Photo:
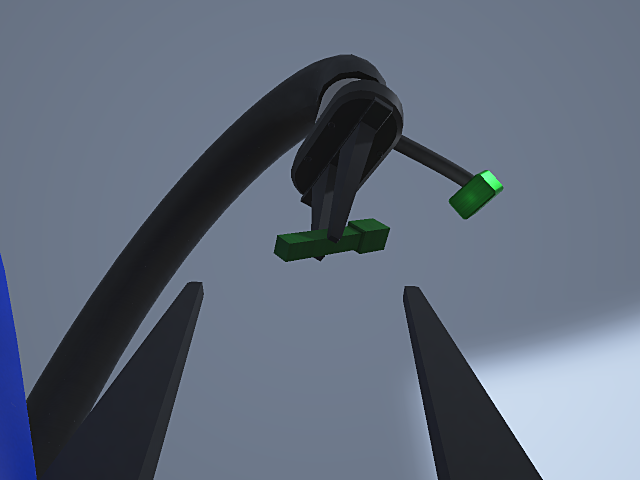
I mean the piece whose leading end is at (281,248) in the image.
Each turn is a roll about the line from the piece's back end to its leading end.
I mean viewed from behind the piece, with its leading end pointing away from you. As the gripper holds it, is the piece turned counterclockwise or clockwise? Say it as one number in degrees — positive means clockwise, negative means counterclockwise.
28
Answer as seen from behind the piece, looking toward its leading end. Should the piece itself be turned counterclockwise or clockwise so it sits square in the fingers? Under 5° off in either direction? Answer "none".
Counterclockwise
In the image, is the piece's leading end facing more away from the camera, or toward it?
Toward
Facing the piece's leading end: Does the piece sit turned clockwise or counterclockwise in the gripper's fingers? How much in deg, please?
Counterclockwise, 28°
